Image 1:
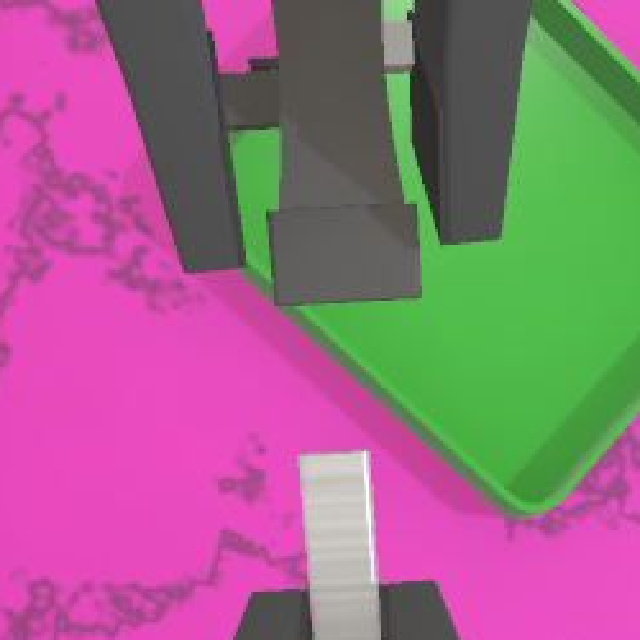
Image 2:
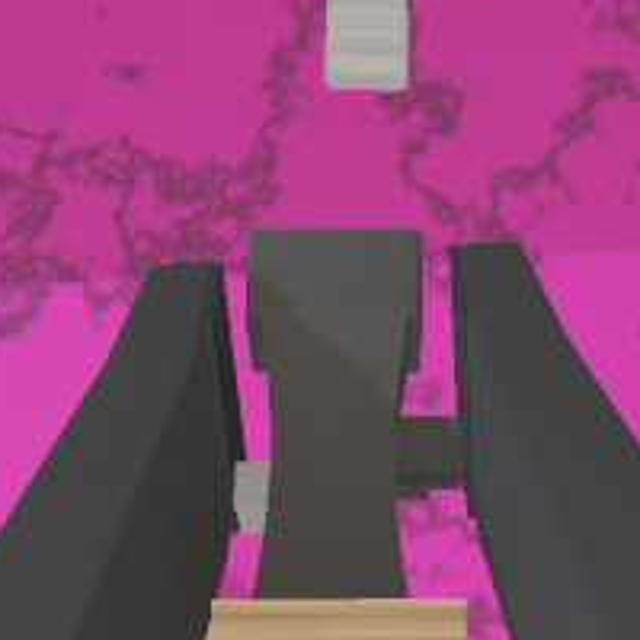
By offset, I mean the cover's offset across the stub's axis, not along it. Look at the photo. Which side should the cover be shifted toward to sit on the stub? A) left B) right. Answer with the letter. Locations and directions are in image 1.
A
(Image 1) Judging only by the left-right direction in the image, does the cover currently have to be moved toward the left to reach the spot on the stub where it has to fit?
Yes
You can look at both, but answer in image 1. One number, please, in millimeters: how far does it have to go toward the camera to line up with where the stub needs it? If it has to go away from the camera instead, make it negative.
+6.9 mm
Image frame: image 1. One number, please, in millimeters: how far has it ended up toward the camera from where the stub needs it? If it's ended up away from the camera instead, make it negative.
-6.9 mm
